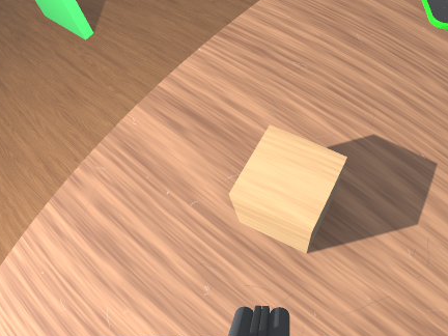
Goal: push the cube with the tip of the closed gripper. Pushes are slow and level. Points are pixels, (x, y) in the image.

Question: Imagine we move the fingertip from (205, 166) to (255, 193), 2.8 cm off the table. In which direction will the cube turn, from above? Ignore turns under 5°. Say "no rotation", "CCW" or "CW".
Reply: CCW

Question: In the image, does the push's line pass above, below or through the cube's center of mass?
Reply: Below it

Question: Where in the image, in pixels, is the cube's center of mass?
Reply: (289, 192)

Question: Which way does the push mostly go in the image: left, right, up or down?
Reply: right
